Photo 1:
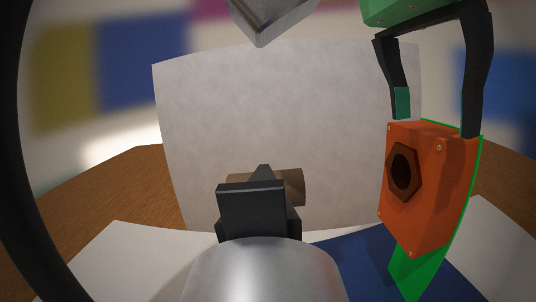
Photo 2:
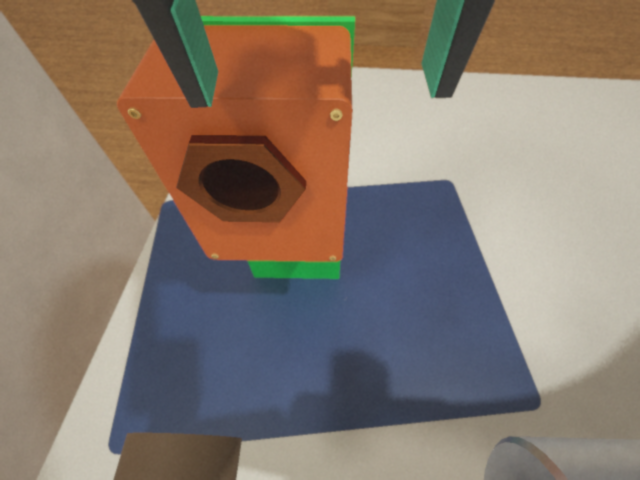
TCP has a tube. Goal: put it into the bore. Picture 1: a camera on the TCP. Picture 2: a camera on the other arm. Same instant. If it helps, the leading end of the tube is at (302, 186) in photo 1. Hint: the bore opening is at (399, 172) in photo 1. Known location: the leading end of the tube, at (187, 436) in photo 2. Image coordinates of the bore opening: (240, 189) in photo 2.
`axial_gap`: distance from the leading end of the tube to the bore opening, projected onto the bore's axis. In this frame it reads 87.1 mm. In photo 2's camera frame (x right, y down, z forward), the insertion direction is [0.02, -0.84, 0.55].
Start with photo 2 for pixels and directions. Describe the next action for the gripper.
It's lined up and straight, so guide it straight in.
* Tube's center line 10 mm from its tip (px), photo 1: (289, 188)
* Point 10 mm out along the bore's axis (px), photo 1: (390, 174)
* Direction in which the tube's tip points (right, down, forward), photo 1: [1.00, -0.09, -0.03]
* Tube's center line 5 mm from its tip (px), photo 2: (182, 458)
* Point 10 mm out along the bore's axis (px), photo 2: (236, 208)
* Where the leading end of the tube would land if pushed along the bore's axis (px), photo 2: (240, 189)
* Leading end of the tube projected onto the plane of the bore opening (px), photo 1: (399, 172)
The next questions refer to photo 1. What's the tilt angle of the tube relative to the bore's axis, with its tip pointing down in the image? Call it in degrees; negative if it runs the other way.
0
